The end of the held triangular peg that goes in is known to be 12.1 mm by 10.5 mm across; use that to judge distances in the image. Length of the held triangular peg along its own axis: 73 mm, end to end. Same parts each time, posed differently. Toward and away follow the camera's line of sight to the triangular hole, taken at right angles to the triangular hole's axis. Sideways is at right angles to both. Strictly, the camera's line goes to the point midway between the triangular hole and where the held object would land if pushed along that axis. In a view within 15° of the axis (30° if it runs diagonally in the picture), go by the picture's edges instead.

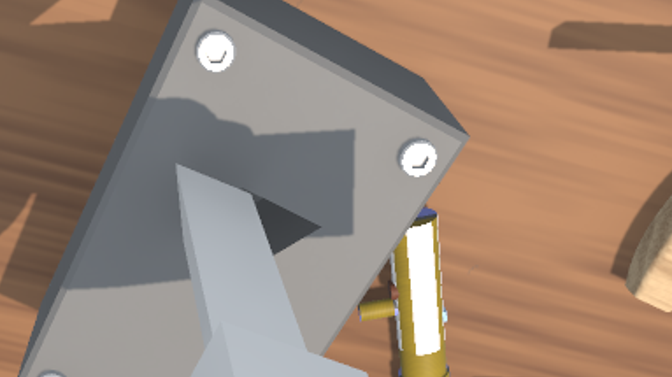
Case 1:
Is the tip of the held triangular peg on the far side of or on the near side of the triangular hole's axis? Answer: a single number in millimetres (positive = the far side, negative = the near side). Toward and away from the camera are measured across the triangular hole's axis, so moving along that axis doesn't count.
-6.0
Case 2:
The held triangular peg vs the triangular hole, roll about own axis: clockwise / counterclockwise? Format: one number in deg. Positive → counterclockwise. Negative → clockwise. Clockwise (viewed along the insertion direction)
2
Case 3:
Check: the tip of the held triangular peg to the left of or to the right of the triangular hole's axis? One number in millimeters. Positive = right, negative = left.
-9.3

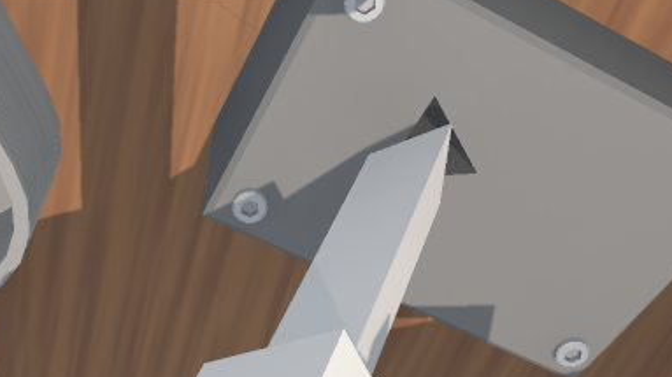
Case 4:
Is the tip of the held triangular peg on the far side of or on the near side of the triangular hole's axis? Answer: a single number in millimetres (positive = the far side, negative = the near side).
-1.9
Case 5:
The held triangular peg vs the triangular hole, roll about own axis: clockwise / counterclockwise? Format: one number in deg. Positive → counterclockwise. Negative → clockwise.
-33
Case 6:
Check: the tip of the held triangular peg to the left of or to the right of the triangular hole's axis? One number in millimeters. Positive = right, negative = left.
-1.7

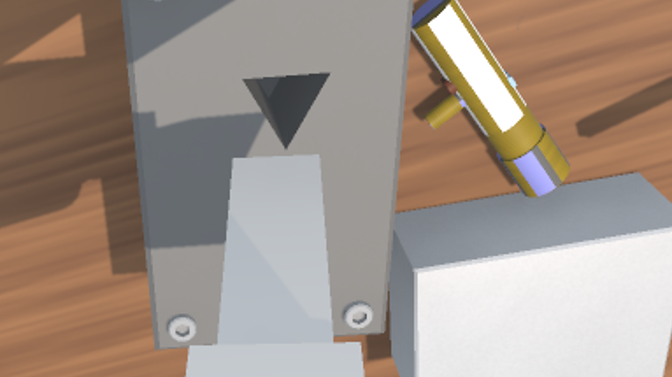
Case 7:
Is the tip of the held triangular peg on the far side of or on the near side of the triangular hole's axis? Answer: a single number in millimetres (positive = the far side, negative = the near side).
3.2
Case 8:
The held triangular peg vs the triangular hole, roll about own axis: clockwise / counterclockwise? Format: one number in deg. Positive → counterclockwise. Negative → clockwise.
1
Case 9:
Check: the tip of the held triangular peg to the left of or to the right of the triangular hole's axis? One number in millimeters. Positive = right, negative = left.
-5.0

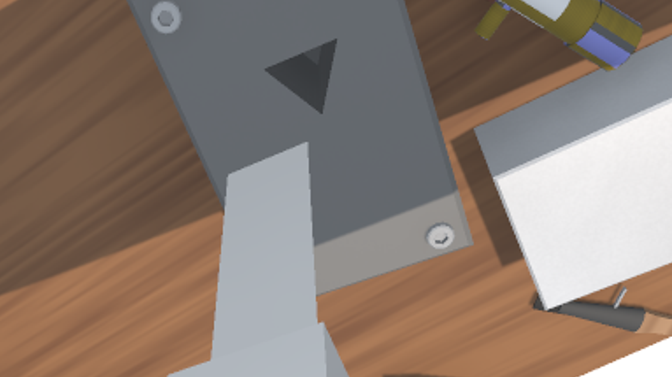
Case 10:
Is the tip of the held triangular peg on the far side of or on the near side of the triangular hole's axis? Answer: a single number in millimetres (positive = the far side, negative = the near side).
-0.9
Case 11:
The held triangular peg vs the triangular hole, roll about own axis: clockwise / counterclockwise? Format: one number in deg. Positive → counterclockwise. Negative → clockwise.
2
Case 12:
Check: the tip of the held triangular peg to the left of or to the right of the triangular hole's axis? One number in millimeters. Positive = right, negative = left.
-5.4

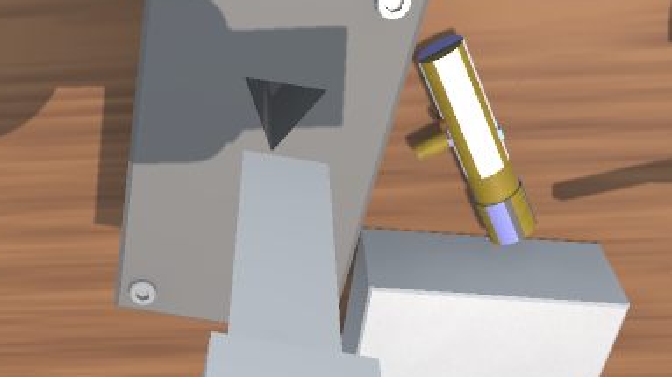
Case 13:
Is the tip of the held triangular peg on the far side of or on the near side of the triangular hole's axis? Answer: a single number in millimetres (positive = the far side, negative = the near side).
-0.2
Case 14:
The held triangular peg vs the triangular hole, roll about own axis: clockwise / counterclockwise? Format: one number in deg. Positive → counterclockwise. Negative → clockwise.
0
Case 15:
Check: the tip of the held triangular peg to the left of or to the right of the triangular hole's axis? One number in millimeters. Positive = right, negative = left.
-0.1

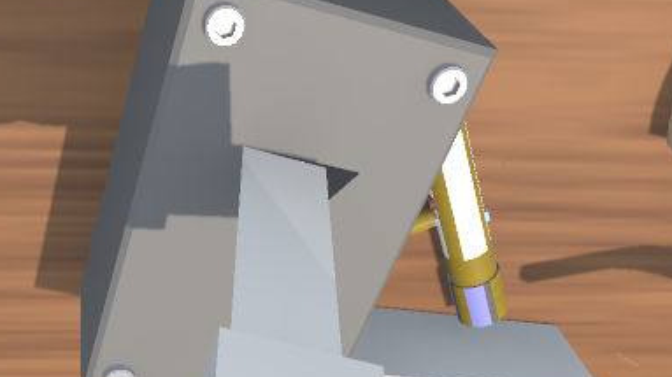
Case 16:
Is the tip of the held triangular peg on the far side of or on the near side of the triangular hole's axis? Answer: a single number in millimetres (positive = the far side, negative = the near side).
-3.8
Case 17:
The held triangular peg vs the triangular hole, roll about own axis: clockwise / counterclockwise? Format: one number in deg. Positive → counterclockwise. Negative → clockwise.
2
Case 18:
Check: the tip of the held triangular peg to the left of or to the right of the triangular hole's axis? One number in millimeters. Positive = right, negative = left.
-3.5
